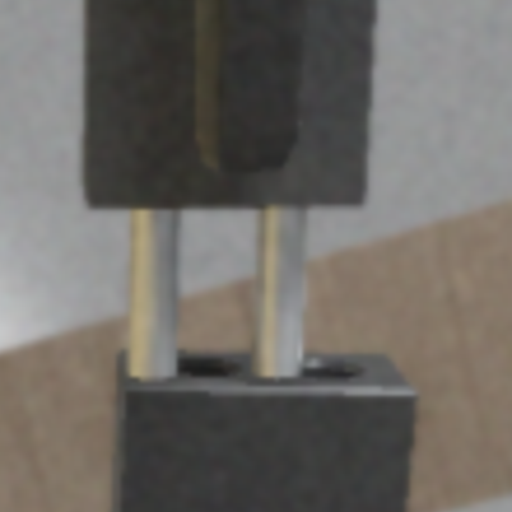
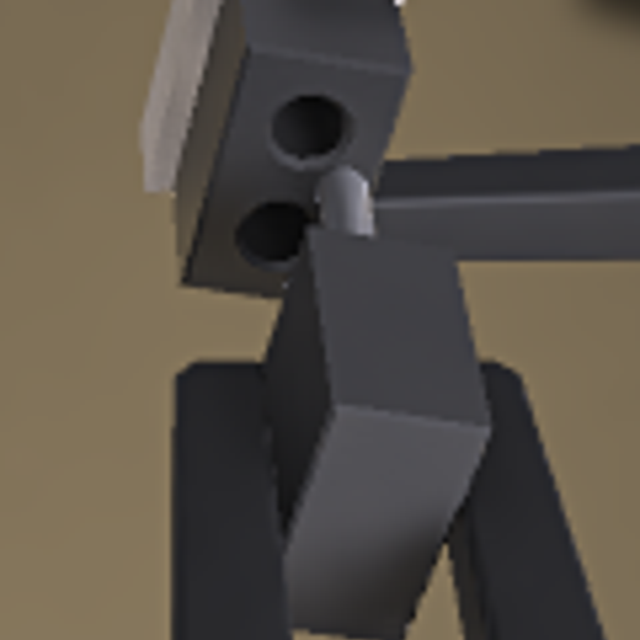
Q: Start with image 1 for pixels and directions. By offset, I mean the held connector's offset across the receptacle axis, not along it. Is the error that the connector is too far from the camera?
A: No
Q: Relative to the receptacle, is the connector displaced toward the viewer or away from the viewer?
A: Toward the viewer
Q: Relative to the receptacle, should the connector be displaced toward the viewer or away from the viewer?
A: Away from the viewer
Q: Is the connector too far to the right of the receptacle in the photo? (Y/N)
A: N
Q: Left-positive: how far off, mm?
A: 3.1 mm
